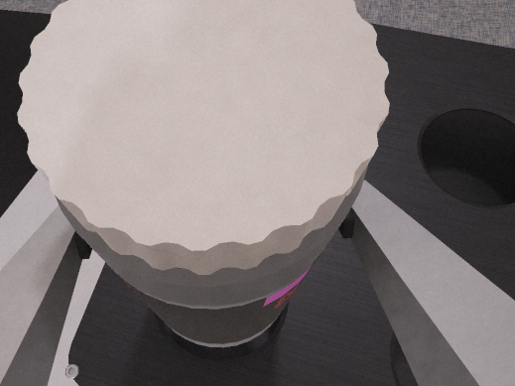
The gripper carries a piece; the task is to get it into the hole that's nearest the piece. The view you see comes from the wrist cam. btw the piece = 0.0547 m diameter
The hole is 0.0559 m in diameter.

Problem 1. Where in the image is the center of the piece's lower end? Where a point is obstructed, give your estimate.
(218, 275)
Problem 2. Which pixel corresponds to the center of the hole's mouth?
(219, 293)
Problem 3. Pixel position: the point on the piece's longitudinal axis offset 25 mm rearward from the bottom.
(217, 257)
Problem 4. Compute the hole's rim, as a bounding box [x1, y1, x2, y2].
[156, 234, 283, 360]
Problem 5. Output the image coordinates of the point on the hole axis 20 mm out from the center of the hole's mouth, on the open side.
(219, 281)
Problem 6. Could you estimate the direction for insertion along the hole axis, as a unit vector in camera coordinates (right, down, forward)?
[0.05, 0.42, 0.91]
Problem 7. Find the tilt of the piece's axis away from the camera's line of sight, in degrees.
14
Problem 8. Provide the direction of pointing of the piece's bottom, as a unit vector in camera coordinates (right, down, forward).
[0.05, 0.38, 0.93]
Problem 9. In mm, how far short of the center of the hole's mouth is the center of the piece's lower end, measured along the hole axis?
Hard to tell when looking along the axis: probably 20 to 41 mm. A look from the side would help.
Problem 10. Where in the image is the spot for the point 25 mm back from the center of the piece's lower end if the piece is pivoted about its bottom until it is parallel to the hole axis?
(217, 254)
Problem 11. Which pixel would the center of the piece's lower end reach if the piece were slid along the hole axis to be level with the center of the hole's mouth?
(219, 290)
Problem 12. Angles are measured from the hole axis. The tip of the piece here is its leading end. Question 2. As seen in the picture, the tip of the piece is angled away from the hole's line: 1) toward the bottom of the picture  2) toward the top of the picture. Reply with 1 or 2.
2
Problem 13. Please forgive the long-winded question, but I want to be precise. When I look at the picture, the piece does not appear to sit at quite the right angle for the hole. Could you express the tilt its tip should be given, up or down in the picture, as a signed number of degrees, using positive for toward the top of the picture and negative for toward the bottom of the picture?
-3°
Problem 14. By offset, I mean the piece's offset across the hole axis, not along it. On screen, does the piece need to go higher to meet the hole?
No
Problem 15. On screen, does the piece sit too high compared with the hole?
Yes
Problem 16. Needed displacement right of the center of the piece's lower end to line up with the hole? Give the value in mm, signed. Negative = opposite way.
0
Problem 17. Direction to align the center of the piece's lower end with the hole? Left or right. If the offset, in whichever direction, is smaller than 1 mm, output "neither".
neither
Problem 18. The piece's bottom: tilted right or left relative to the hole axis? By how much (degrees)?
0 degrees
